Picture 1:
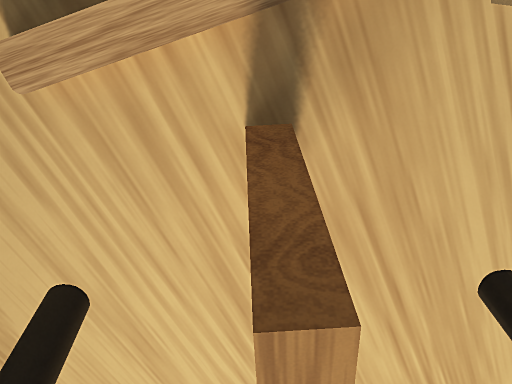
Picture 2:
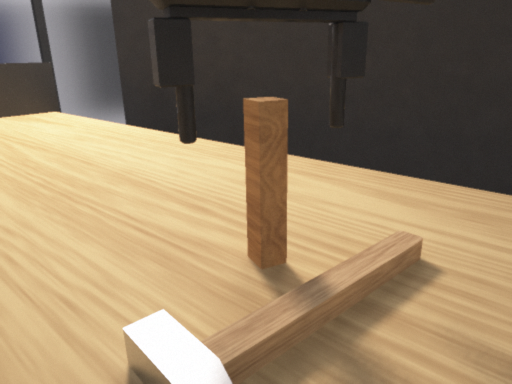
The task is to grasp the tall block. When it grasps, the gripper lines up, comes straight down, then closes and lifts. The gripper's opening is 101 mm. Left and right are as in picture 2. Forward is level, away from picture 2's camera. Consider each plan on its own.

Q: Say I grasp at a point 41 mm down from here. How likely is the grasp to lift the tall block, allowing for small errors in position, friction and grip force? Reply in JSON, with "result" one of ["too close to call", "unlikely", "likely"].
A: {"result": "likely"}

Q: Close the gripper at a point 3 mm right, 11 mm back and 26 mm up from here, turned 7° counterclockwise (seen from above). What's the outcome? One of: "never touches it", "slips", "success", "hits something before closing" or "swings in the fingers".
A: never touches it

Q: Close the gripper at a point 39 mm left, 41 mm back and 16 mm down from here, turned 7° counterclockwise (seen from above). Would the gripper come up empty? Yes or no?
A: Yes

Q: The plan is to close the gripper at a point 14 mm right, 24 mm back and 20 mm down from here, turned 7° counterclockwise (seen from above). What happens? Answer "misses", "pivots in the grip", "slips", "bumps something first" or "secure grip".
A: misses

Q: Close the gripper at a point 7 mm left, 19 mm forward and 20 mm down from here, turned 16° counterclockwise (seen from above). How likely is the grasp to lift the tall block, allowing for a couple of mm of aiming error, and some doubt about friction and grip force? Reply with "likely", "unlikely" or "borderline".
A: unlikely

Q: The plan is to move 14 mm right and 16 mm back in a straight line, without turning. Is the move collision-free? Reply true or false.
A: true

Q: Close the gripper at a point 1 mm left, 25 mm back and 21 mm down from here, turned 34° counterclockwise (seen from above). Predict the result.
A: A finger catches its edge, and pushes it aside.

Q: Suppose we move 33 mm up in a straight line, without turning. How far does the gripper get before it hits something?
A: All the way

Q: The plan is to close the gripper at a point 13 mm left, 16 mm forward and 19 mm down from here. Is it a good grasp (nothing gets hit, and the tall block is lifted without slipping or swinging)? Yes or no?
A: No

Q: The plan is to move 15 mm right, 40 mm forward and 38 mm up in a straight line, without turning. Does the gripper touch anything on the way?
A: No
